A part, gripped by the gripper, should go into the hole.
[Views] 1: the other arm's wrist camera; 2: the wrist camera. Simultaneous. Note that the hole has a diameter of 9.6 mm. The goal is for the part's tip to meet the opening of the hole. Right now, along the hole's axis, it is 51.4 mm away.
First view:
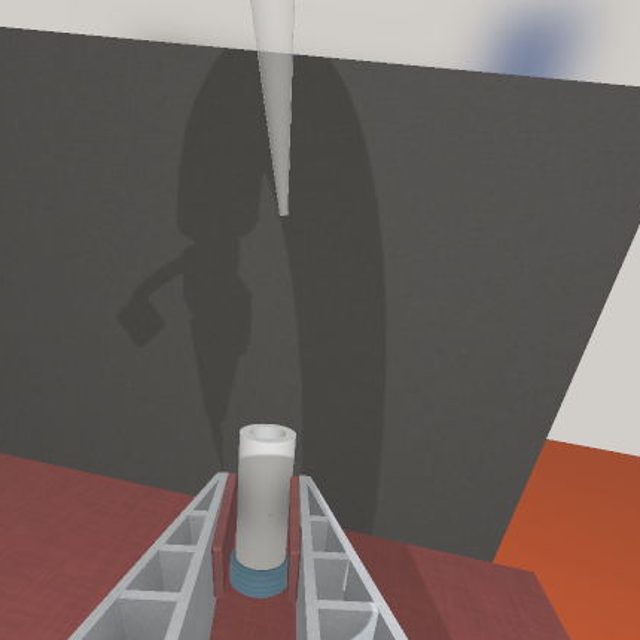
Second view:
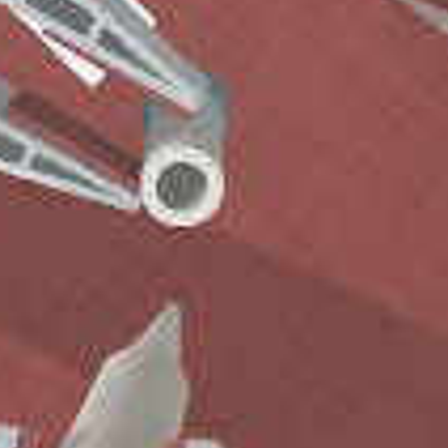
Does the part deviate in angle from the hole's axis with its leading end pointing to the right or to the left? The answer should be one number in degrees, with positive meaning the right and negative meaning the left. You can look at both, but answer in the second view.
+5

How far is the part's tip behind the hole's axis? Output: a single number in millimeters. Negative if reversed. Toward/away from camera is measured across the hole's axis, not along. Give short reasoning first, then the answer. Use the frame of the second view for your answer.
The second view: leading end at (172, 309), hole at (181, 187)
The first view: leading end at (283, 215), hole at (268, 432)
Let g be the gap along the axis, d the offset away from the second view's camera, and s the offset to the right in the second view
s ≈ -0.5 mm
In the second view it looks 18.0 mm out along the axis: 0.34 g + 0.94 d = 18.0
In the first view it looks 48.4 mm out along the axis: 0.94 g + 0.15 d + 0.3 s = 48.4
Solving: g = 51.6 mm, d = 0.5 mm
Final answer: +0.5

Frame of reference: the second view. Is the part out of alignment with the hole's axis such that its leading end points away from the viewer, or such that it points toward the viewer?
Away
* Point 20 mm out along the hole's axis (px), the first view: (272, 357)
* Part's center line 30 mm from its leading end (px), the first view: (274, 30)
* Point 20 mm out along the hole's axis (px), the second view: (180, 228)
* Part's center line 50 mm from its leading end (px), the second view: (131, 418)
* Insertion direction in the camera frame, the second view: [0.06, -0.52, 0.85]
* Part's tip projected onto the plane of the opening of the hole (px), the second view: (179, 188)
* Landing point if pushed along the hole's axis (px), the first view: (269, 433)
